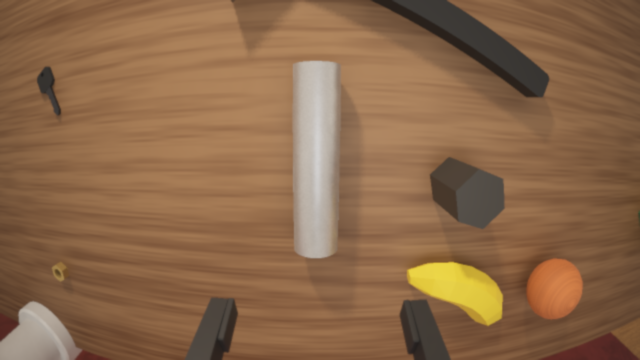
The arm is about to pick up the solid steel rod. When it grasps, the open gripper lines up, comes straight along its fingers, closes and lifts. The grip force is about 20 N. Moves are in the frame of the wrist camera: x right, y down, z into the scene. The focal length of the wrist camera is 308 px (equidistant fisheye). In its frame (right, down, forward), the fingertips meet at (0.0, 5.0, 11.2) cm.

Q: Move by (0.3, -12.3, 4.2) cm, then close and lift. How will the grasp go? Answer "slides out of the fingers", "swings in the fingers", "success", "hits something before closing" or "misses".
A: misses
